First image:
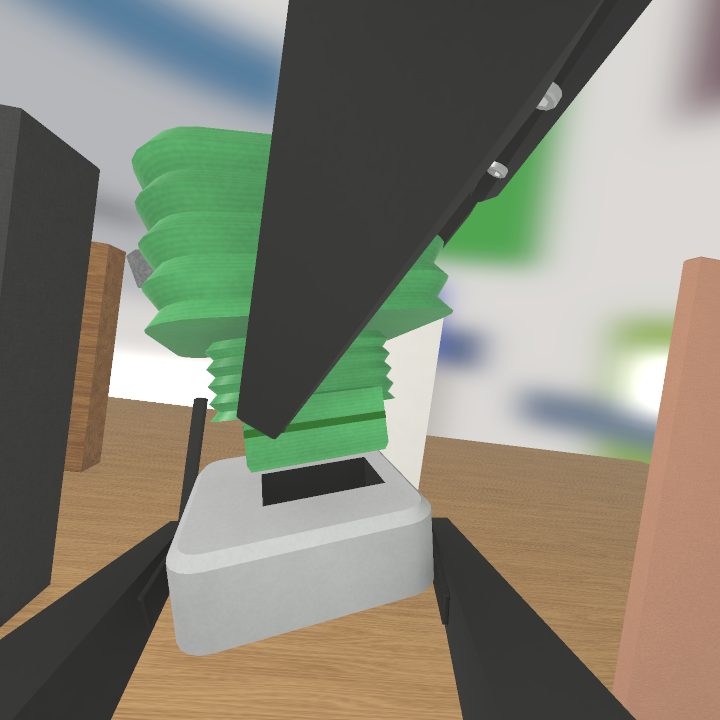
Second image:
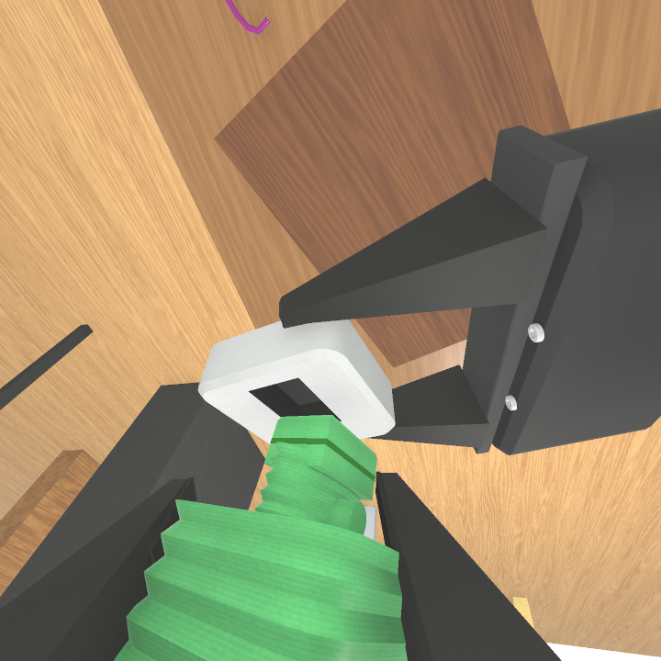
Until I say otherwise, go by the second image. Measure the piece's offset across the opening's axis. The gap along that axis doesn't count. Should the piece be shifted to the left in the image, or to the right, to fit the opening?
It should be shifted to the left.
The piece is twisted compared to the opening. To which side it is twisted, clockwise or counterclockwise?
Counterclockwise
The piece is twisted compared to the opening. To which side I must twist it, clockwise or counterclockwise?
Clockwise
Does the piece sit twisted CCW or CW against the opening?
It sits twisted 3° CCW.
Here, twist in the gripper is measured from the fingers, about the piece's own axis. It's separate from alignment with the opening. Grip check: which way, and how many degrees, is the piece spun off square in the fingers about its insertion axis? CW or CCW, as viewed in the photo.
CCW 29°
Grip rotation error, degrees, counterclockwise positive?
+29°
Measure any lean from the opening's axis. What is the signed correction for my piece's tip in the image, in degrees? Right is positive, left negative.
-10°
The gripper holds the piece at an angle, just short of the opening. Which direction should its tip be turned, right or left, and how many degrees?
Left, 10 degrees
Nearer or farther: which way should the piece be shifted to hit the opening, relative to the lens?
Farther
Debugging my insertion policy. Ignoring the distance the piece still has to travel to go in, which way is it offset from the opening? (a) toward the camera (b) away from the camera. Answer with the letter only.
a
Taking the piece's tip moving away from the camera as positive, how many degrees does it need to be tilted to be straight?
6°
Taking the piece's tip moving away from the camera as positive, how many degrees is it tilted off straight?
-6°
